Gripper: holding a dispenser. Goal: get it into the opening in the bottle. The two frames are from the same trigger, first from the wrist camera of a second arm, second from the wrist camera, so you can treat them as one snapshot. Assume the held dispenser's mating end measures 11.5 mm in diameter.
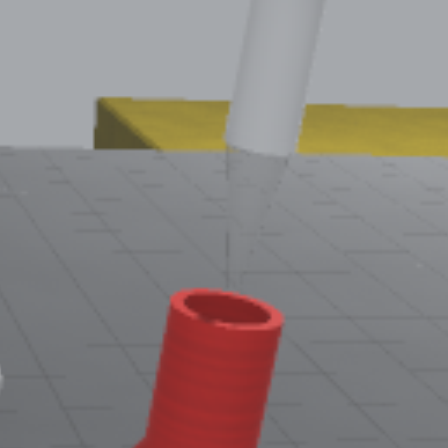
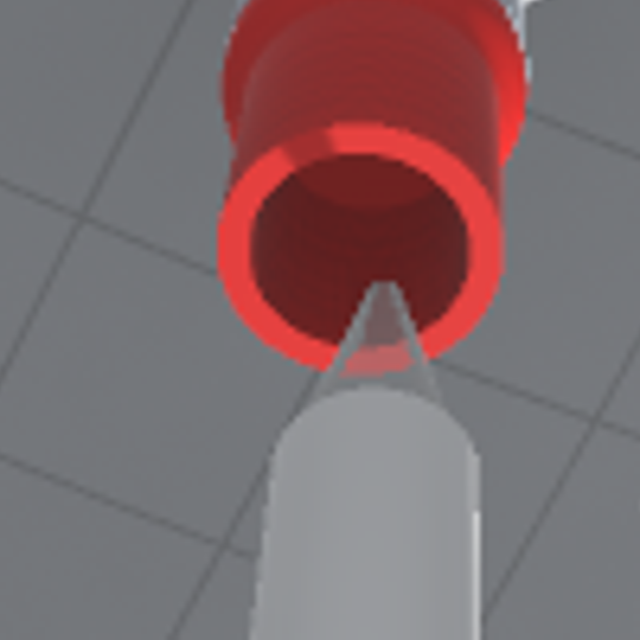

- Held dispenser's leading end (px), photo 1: x=231, y=288
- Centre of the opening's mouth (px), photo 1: x=227, y=308
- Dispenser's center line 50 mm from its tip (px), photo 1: x=283, y=22
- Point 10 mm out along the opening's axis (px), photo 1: x=237, y=257
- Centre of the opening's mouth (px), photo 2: x=359, y=252
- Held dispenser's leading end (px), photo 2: x=384, y=294
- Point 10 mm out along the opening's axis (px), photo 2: x=354, y=309
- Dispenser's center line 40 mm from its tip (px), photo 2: x=369, y=572
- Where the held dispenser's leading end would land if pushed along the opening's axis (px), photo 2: x=385, y=276
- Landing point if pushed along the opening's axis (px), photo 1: x=228, y=304
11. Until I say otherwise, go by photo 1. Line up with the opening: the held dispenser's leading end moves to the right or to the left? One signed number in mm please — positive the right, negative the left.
-0.1
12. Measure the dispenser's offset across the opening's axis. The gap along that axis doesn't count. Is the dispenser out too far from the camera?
Yes
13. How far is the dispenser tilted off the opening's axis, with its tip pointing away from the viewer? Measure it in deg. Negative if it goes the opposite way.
0
